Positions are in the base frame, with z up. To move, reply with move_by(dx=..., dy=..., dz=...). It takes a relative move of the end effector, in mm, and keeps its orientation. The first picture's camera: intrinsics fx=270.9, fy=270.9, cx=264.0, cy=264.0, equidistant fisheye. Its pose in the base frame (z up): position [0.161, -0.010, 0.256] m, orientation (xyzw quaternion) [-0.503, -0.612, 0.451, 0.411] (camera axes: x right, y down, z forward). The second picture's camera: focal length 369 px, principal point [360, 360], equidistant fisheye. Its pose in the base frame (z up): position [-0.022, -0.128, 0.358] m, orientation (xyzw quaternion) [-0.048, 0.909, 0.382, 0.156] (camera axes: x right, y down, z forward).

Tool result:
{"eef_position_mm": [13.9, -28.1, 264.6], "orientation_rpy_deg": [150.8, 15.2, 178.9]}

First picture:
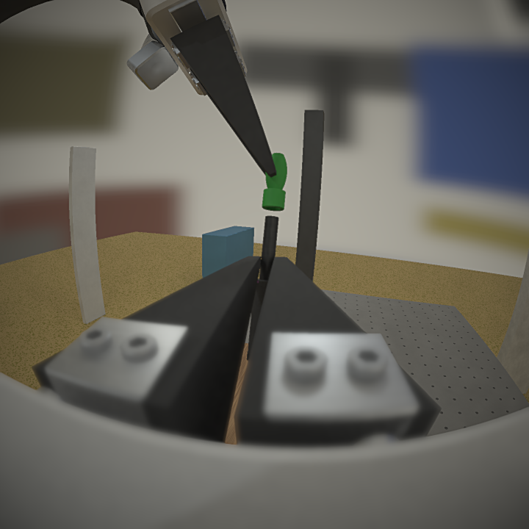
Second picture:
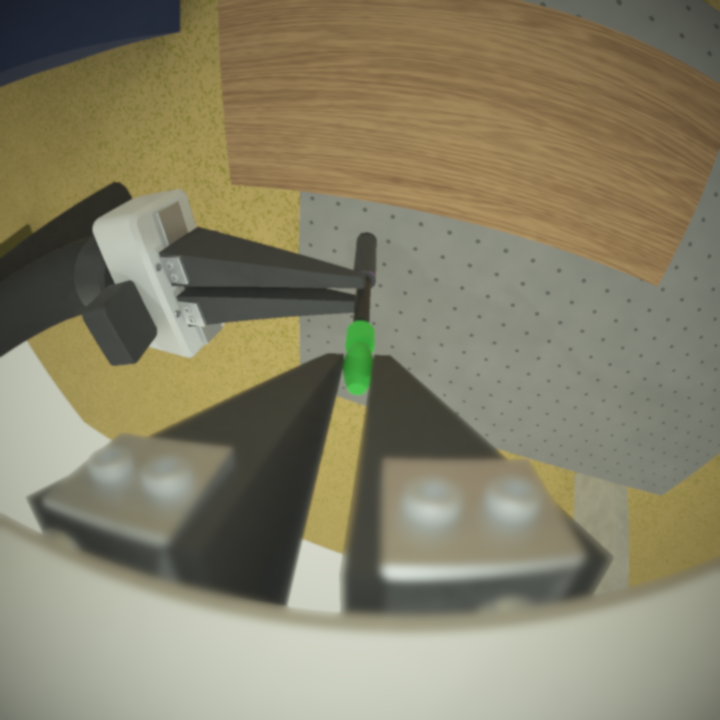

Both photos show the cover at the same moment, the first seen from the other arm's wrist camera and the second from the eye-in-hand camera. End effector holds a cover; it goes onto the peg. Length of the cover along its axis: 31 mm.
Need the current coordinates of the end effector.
[13.9, -28.1, 264.6]
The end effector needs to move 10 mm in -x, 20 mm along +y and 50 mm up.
move_by(dx=-10.0, dy=20.0, dz=50.0)
